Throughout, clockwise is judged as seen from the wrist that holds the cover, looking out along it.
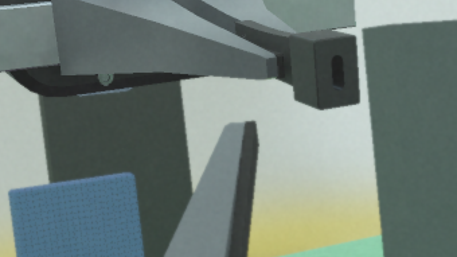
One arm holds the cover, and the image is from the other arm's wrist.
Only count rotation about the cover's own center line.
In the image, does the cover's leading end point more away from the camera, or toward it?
toward
